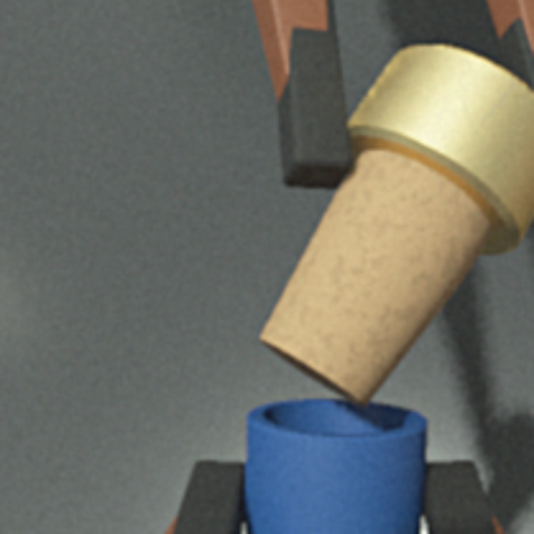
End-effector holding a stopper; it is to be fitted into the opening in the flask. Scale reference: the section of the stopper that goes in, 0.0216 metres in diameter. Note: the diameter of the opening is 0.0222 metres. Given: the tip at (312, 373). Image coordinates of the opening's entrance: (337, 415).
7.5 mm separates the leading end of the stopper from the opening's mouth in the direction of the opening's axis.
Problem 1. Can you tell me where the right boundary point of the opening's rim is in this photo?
(413, 417)

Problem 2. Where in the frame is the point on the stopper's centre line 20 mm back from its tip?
(389, 252)

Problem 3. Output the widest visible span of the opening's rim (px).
152 px

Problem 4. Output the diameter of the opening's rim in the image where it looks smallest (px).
33 px

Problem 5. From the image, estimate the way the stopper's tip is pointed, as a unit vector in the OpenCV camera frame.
[-0.54, 0.80, -0.28]

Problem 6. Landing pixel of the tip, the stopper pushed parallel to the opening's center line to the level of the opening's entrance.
(310, 427)

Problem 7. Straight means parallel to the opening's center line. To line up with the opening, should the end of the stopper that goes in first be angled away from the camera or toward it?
away

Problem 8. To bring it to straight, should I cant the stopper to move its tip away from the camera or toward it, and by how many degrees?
Tip away from the camera, 15°

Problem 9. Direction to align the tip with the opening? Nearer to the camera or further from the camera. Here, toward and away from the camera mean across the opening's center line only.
further

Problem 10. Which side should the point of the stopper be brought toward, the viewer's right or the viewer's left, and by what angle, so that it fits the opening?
The viewer's right, 31°

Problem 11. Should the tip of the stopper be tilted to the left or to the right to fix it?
The tip should be tilted to the right.

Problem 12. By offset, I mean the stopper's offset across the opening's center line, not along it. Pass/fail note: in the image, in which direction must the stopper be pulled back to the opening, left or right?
Right

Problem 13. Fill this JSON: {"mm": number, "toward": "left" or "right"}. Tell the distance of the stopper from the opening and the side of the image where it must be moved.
{"mm": 3.8, "toward": "right"}
